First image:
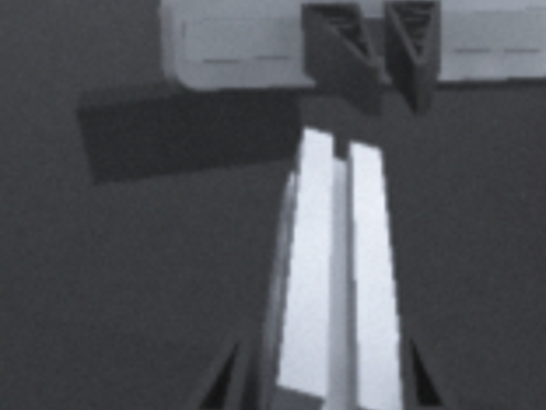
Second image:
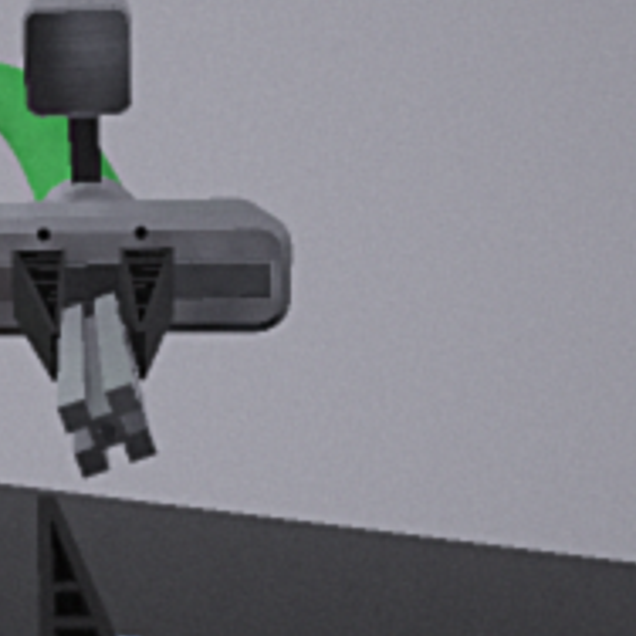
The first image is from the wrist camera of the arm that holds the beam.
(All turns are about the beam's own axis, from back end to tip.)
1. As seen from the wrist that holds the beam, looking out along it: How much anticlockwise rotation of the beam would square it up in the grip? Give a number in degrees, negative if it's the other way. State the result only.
+19

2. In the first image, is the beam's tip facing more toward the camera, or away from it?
Away

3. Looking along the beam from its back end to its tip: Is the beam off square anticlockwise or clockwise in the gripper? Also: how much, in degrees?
Clockwise, 19°
